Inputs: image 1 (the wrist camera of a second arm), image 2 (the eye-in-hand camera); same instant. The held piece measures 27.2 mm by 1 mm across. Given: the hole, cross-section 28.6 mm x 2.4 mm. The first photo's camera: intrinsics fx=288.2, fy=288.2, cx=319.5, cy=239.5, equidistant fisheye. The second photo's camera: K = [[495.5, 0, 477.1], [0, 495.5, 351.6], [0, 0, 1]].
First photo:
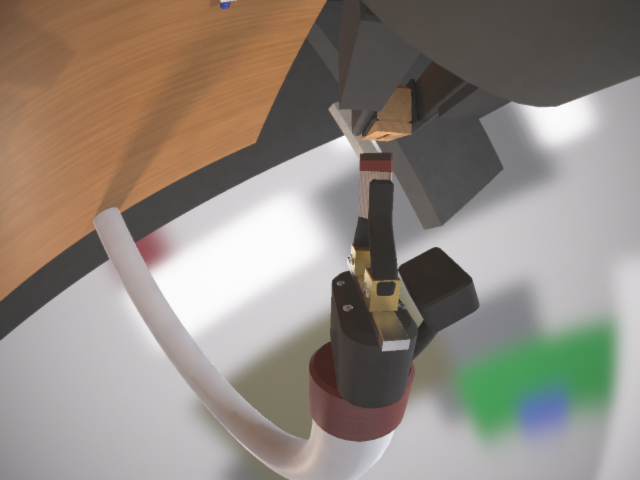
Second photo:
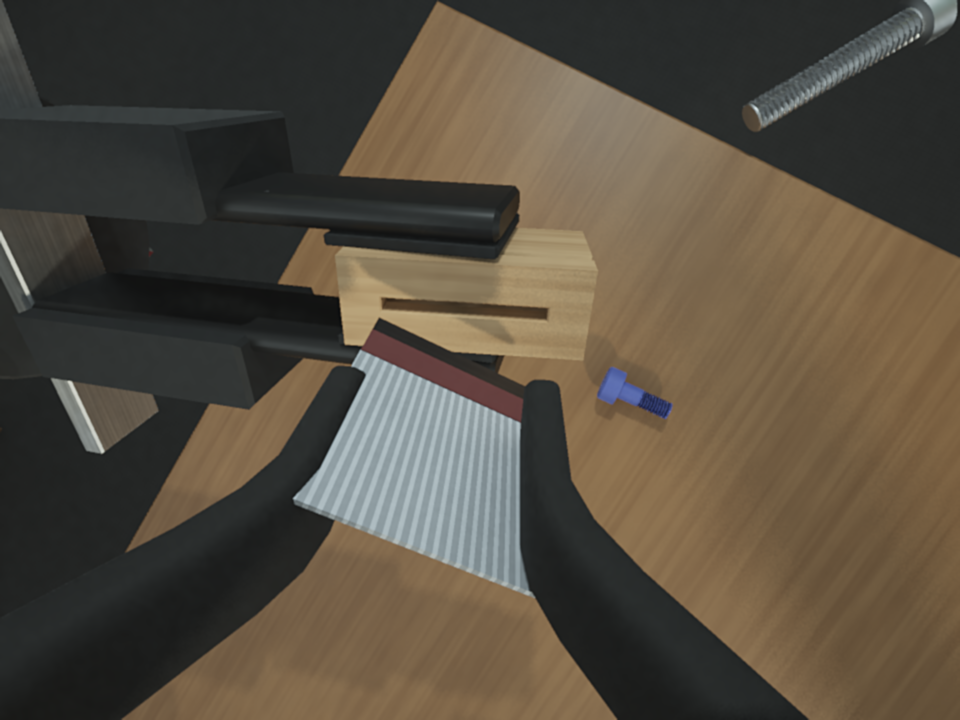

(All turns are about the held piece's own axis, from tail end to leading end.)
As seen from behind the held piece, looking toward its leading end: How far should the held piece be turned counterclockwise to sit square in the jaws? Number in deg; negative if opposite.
25
